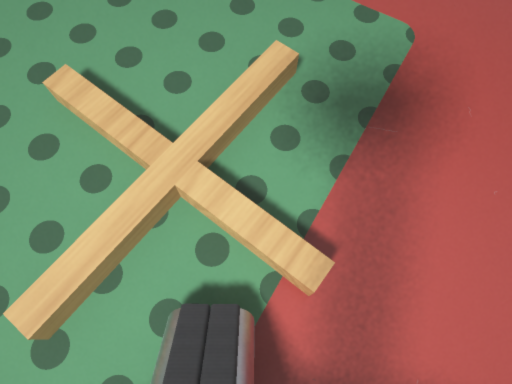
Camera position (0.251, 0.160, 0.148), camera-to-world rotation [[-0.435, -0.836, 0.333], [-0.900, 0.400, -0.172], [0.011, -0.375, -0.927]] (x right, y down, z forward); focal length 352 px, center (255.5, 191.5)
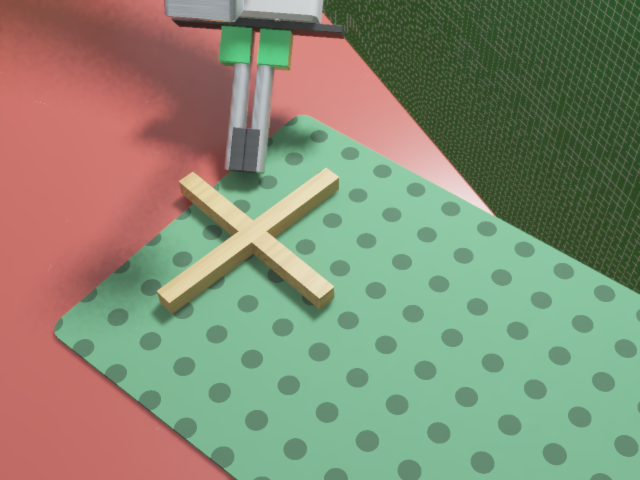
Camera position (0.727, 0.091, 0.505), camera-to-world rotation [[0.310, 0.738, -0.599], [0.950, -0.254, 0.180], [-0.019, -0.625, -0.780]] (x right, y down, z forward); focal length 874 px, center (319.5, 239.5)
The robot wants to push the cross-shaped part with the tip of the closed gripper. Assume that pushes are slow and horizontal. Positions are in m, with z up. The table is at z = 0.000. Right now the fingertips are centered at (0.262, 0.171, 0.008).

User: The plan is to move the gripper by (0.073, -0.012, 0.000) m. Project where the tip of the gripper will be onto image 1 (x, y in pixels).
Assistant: (172, 151)

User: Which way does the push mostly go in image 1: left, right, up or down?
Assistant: up

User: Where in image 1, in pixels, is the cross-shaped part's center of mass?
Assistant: (177, 170)

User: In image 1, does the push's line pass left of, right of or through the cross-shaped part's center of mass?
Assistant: Through it

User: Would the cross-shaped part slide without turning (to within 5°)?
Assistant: Yes
